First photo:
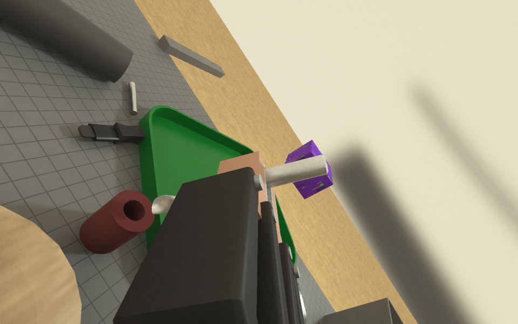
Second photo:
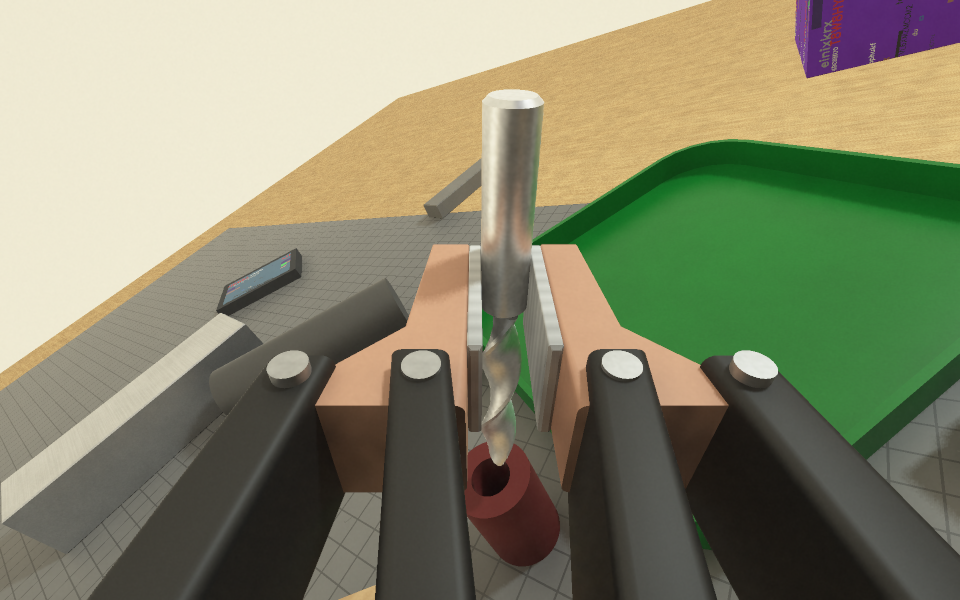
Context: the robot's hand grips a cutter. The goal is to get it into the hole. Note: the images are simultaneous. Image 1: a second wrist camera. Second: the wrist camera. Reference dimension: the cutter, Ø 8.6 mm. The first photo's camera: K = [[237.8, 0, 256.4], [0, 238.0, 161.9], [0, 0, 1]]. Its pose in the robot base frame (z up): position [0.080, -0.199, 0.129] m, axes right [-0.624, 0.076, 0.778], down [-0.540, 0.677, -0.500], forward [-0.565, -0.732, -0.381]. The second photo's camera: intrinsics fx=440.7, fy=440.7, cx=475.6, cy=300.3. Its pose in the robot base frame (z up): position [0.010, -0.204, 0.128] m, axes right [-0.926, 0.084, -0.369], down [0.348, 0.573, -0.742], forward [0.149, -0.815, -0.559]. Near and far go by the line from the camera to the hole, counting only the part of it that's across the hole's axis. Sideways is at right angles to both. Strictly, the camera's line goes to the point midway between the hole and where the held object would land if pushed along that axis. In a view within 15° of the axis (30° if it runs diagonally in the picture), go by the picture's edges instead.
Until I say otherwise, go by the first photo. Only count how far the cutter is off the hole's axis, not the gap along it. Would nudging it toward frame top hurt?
No
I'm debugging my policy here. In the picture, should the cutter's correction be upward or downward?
Upward
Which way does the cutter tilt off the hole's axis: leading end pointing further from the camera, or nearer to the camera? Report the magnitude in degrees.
Nearer, 10 degrees
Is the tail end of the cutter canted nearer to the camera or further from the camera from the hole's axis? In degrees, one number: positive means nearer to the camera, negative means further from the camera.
-10
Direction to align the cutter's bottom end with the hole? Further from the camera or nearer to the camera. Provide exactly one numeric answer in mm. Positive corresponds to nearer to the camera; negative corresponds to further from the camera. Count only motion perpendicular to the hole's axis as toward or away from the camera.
3
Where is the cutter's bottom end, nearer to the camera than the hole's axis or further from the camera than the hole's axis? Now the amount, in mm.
Further, 3 mm
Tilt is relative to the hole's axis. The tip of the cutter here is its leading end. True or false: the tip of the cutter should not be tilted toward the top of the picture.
True
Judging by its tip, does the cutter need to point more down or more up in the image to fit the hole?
down
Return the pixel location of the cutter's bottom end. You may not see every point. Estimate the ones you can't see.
[154, 206]
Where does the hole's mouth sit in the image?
[134, 210]
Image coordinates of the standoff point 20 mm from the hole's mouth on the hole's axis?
[160, 191]
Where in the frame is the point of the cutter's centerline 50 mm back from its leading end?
[254, 181]
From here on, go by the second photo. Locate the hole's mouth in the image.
[490, 476]
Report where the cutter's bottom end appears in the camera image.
[496, 450]
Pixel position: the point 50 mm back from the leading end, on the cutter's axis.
[504, 285]
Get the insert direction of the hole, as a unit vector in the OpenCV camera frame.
[0.37, 0.74, 0.56]
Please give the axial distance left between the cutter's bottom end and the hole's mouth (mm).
9 mm
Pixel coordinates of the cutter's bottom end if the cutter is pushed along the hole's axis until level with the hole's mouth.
[508, 469]
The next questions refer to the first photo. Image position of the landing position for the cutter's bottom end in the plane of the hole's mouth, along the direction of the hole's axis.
[144, 213]
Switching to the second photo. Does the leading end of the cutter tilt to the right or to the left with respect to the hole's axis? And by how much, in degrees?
Left, 19 degrees
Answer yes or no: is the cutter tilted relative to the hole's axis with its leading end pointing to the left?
Yes
